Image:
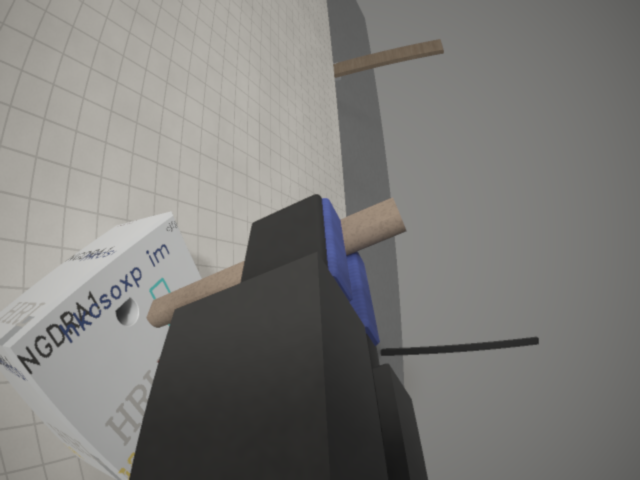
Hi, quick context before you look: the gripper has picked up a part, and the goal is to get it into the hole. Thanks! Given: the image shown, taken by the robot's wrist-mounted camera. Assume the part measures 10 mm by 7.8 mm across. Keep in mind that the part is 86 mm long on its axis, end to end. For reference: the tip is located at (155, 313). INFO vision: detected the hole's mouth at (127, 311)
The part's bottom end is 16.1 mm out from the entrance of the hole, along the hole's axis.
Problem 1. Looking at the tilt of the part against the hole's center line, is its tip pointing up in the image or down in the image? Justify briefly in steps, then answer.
Tip at (155, 313)
50 mm back along its center line: (280, 262)
If it were straight, that would be at (281, 313)
The difference has a component of 51.6 px up in the image
At about 3.67 px/mm, that's 51.6 / 3.67 = 14.1 mm
Its back end leans asin(14.1 / 50) = 16° that way, so its tip points down in the image
Answer: down
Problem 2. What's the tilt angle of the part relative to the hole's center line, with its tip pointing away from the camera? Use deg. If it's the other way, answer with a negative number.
-5
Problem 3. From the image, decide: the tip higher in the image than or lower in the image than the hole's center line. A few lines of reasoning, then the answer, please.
Tip at (155, 313), hole at (127, 311)
Gap along the axis ≈ 16.1 mm
Pushed straight in, it lands at (128, 313)
Its miss has a component of 1.9 px down in the image
Scale that way ≈ 2.7 px/mm
Offset = 1.9 / 2.7 = 0.7 mm
Answer: lower
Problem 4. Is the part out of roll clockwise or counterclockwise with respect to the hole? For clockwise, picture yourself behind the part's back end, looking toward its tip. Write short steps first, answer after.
Across its tip, its midline runs from (147, 306) to (162, 320)
Matched to the hole, that would run from (148, 304) to (161, 322)
So it's rolled about 14° counterclockwise
Answer: counterclockwise
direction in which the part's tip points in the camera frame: [-0.90, 0.37, 0.23]
